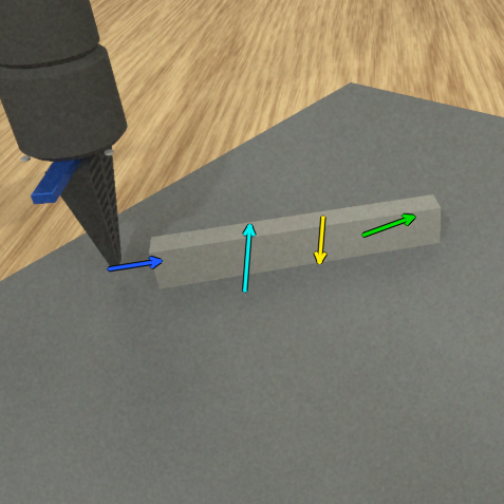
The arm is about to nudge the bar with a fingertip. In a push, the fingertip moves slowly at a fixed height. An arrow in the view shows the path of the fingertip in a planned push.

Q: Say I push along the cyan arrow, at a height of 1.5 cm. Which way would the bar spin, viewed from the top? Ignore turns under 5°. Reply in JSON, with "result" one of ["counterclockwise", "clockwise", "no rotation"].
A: {"result": "clockwise"}
